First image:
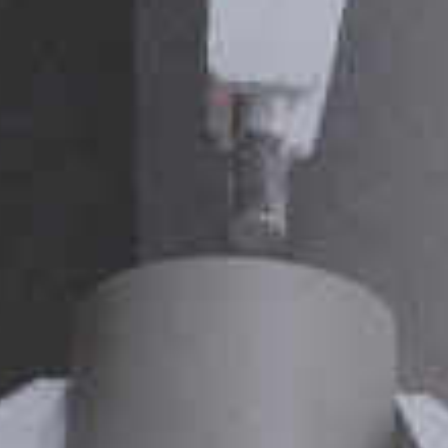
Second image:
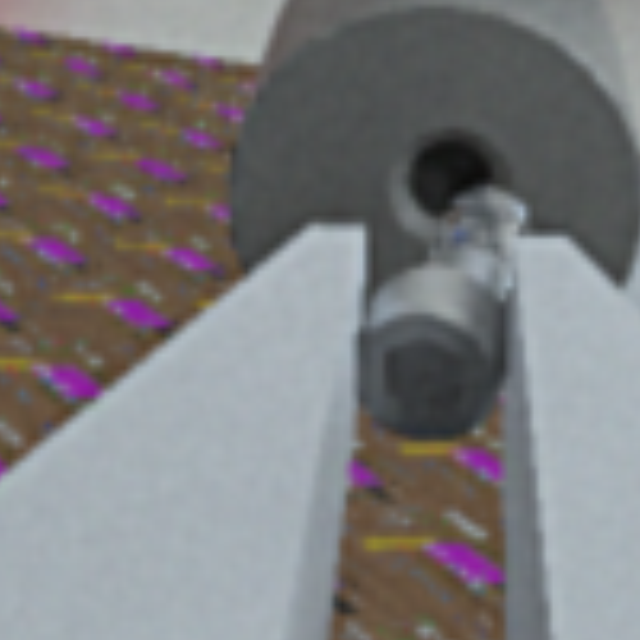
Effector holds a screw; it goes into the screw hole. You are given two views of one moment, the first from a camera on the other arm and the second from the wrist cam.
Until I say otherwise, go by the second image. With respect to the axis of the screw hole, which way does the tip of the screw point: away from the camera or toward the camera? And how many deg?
away, 0.1 degrees
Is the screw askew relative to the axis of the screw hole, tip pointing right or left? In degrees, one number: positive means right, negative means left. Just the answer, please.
8.9
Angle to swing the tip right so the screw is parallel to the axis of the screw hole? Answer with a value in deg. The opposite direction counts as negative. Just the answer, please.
-8.9
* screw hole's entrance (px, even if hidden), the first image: (249, 320)
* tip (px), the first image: (256, 235)
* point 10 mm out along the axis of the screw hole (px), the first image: (252, 251)
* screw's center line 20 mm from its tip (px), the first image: (259, 116)
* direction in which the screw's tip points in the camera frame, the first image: [-0.06, 0.86, -0.50]
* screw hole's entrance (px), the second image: (450, 187)
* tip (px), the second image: (486, 226)
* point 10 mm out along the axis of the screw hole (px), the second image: (449, 225)
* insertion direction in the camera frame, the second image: [0.07, -0.35, 0.93]
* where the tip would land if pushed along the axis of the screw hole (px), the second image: (486, 186)
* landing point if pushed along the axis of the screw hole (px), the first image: (253, 310)
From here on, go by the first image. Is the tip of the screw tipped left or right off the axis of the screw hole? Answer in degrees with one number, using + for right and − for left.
0.3
